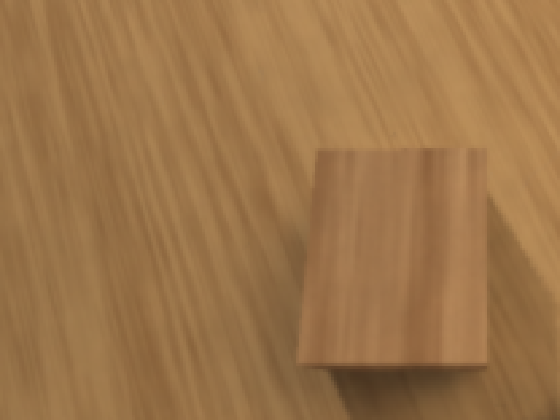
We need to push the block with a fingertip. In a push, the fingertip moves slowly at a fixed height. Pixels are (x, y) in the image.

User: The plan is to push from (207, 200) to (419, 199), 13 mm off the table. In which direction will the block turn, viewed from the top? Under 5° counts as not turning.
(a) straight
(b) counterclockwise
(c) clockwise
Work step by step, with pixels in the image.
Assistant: In the image, it goes mostly right.
The center of mass is at (404, 263).
The push's line passes above the center of mass.
Pushing right, above the center of mass, turns it clockwise.
Answer: c
